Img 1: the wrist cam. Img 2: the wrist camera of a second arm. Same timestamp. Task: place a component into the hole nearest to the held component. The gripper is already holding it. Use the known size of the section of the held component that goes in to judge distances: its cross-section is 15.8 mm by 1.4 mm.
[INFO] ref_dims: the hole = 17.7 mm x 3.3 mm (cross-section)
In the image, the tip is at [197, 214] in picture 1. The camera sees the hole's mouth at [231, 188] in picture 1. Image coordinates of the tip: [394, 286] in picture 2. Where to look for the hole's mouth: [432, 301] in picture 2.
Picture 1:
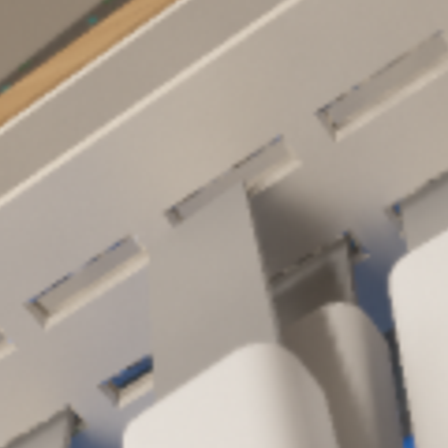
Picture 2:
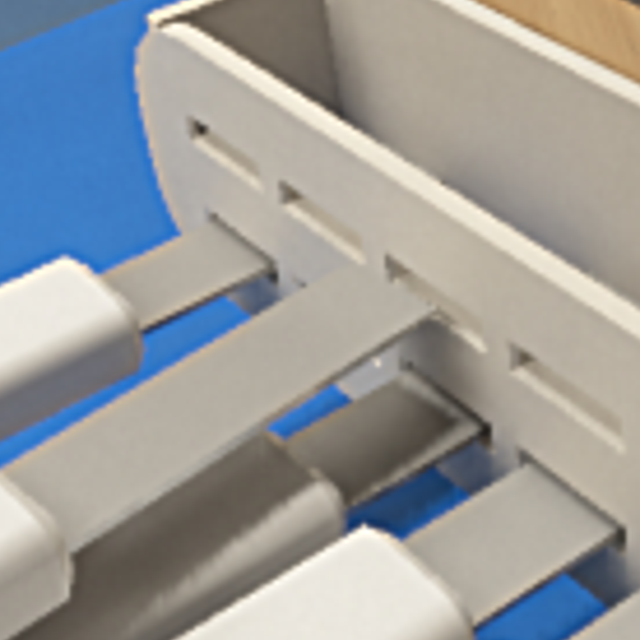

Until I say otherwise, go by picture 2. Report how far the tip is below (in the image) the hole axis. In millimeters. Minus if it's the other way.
-3.8

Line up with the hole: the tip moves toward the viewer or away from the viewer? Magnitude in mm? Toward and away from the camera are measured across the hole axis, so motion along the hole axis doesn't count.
Toward, 4.0 mm

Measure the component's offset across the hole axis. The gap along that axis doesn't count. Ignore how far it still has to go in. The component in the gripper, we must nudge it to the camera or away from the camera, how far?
To the camera, 4.0 mm.

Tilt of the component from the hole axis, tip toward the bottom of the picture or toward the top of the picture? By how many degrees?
Up, 4°

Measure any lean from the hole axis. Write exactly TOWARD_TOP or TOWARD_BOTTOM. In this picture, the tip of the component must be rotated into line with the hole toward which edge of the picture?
TOWARD_BOTTOM

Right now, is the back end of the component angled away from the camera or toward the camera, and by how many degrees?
Toward the camera, 4 degrees

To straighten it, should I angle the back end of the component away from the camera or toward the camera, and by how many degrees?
Away from the camera, 4 degrees
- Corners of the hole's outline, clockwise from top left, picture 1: [170, 214], [279, 142], [294, 162], [185, 232]
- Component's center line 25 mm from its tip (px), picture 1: [207, 296]
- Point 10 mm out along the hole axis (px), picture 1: [231, 222]
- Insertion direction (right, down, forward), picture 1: [-0.02, -0.59, 0.80]
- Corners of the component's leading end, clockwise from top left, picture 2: [353, 261], [436, 308], [437, 312], [354, 265]
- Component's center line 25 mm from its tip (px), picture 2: [234, 385]
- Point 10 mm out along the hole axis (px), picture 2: [366, 336]
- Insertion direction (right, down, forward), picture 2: [0.77, -0.42, 0.48]
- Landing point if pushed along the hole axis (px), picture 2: [405, 280]
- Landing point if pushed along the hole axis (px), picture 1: [197, 208]
